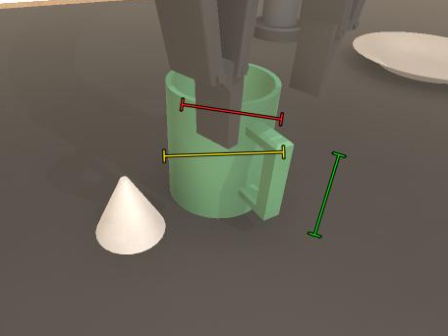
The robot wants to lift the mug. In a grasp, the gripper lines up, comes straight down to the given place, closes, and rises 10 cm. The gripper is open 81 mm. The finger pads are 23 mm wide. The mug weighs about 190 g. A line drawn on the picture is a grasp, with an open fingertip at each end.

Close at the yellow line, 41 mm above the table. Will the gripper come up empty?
No.
